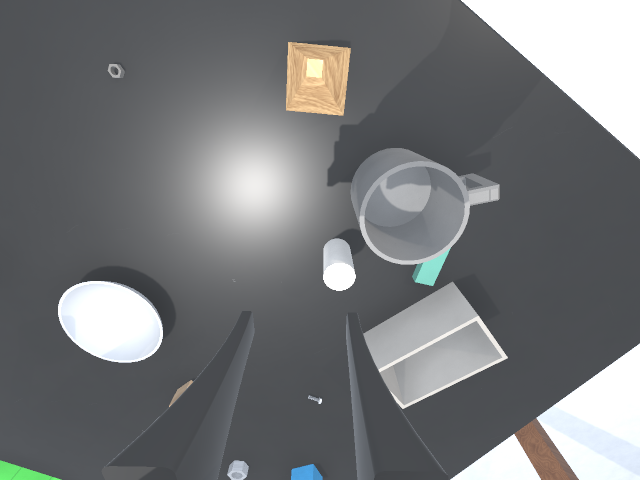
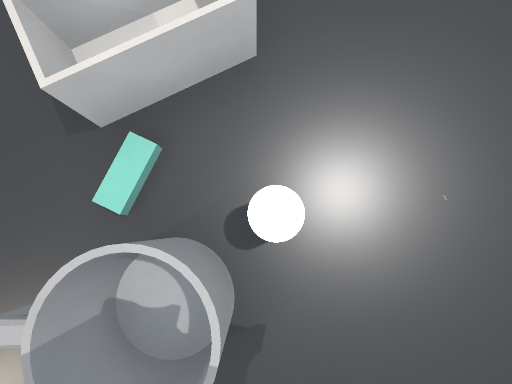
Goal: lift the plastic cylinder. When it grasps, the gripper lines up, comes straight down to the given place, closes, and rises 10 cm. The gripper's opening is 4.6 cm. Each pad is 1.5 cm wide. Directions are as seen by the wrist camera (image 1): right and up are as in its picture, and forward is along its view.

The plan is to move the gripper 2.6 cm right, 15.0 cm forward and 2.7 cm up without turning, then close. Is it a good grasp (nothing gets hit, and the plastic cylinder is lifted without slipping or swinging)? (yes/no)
yes

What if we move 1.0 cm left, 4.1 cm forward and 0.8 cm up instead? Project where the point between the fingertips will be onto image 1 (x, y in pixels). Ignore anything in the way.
[288, 292]

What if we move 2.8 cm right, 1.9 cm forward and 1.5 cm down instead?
[352, 340]

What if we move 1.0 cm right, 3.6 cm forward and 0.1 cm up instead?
[319, 305]

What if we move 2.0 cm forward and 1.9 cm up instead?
[302, 279]
